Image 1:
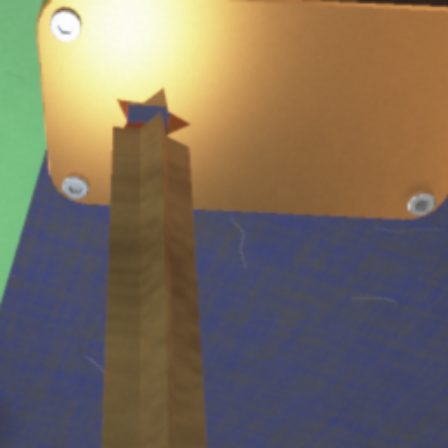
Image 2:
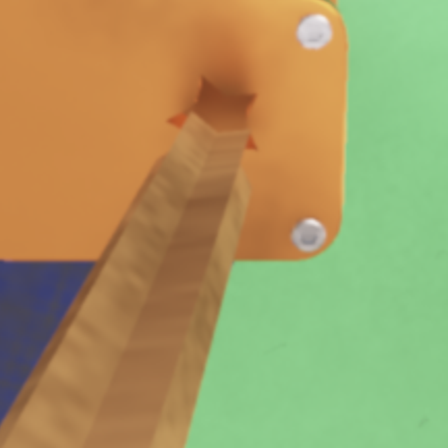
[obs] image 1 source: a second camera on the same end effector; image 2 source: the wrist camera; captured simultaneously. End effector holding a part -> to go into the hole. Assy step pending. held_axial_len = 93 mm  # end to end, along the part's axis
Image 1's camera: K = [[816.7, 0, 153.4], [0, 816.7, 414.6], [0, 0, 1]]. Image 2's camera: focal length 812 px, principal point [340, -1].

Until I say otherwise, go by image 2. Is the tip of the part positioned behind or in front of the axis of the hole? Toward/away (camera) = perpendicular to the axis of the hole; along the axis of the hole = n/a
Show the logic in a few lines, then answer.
Image 2: tip at [210, 156], hole at [217, 121]
Image 1: tip at [147, 144], hole at [149, 122]
Let g be the gap along the axis, d the offset away from image 2's camera, and s the offset to the right in image 2
s ≈ 0.5 mm
In image 2 it looks 5.1 mm out along the axis: 0.35 g + 0.94 d = 5.1
In image 1 it looks 3.8 mm out along the axis: 0.55 g - 0.82 d - 0.18 s = 3.8
Solving: g = 9.7 mm, d = 1.8 mm
Answer: Behind
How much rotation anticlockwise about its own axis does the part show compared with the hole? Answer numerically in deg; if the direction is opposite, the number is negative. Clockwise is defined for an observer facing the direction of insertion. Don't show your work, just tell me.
2
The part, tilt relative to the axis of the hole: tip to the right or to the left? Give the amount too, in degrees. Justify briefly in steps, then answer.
Tip at [210, 156]
50 mm back along its center line: [119, 373]
If it were straight, that would be at [148, 376]
The difference has a component of 29.2 px to the left
At about 11.64 px/mm, that's 29.2 / 11.64 = 2.5 mm
Its back end leans asin(2.5 / 50) = 3° that way, so its tip points to the right
Answer: Right, 3 deg
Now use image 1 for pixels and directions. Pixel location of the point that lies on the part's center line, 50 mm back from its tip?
[149, 349]
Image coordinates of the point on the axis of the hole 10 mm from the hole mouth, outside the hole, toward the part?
[147, 153]
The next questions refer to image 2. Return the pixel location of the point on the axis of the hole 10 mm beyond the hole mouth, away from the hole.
[210, 144]
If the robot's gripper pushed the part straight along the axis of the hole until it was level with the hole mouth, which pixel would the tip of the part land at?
[216, 132]
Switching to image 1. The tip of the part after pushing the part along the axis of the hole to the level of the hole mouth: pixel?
[150, 113]
